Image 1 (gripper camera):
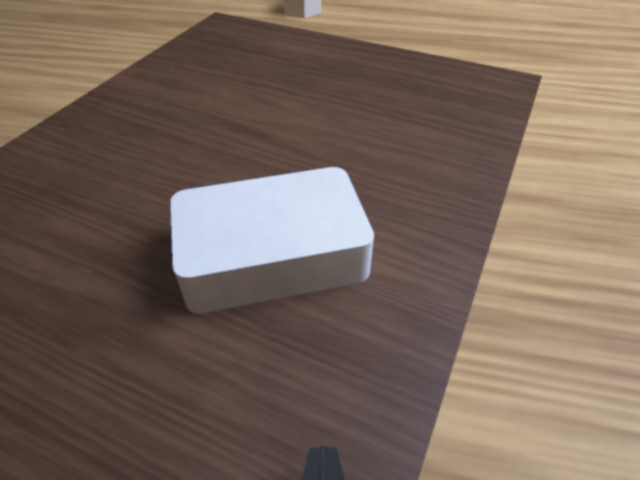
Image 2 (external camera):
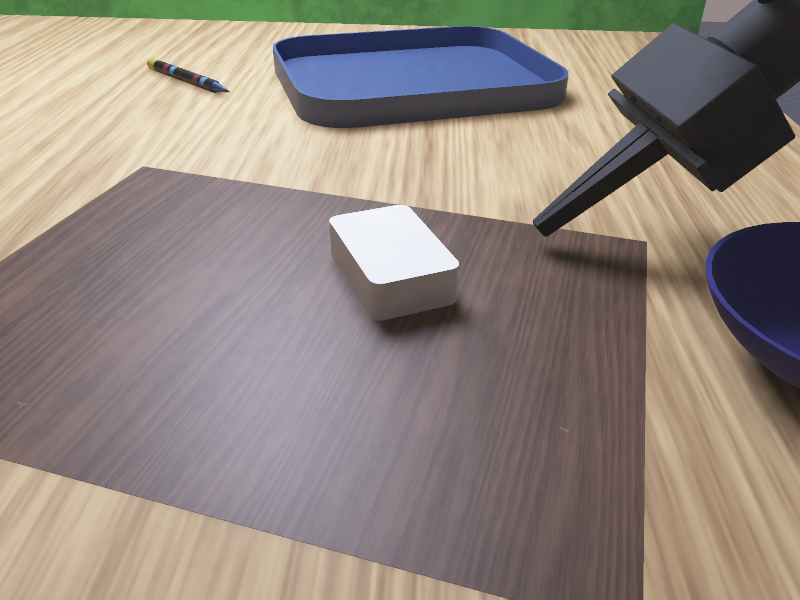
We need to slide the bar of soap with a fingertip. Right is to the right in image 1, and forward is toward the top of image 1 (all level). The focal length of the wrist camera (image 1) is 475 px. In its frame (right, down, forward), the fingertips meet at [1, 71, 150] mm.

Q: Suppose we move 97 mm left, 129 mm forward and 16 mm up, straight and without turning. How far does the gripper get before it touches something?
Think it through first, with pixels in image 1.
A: Path of the gripper's tip: [323, 463] to [119, 170]
Height above the table: 12 mm to 28 mm
After 81 mm, a finger hits the bar of soap at [199, 275].
Answer: About 81 mm
